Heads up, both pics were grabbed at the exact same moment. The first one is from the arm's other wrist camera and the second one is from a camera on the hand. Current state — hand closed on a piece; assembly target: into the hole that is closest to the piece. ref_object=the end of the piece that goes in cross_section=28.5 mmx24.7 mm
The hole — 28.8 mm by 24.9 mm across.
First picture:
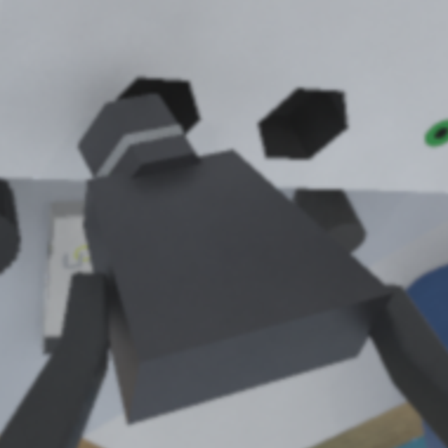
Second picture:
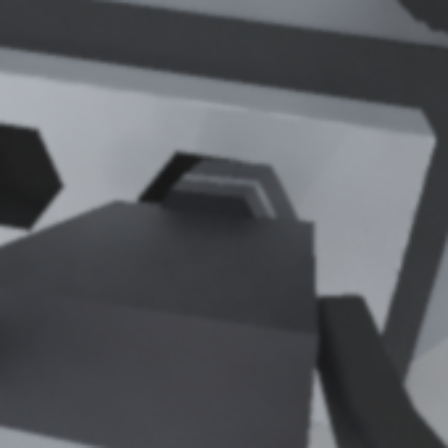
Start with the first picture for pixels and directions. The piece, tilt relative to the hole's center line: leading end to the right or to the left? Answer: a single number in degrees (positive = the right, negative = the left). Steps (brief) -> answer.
Leading end at (125, 134)
50 mm back along its center line: (206, 270)
If it were straight, that would be at (167, 274)
The difference has a component of 38.5 px to the right
At about 4.42 px/mm, that's 38.5 / 4.42 = 8.7 mm
Its rear end leans asin(8.7 / 50) = 10° that way, so its leading end points to the left
Answer: -10

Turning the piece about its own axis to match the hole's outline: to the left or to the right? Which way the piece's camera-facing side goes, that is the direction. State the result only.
right

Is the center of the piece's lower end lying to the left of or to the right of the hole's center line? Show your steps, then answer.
Leading end at (125, 134), hole at (151, 117)
Gap along the axis ≈ 5.4 mm
Pushed straight in, it lands at (121, 121)
Its miss has a component of 29.9 px to the left
Scale that way ≈ 3.73 px/mm
Offset = 29.9 / 3.73 = 8.0 mm
Answer: left

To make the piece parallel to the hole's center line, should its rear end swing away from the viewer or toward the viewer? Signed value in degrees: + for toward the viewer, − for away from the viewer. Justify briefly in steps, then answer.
If it were straight, the piece would be seen about 41° from end-on
It's seen about 46° from end-on
Its rear end leans 46 - 41 = 5° away from the viewer, so its leading end points toward the viewer
Answer: 5
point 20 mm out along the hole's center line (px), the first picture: (168, 166)
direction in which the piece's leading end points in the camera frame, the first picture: [-0.34, -0.74, 0.58]
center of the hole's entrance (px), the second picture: (200, 209)
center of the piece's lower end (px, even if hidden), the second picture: (236, 215)
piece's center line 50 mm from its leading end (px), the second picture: (163, 307)
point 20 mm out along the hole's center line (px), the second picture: (191, 242)
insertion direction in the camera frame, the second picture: [0.19, -0.40, 0.90]
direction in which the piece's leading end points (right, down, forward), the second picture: [0.38, -0.36, 0.85]
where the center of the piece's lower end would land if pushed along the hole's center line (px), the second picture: (237, 207)
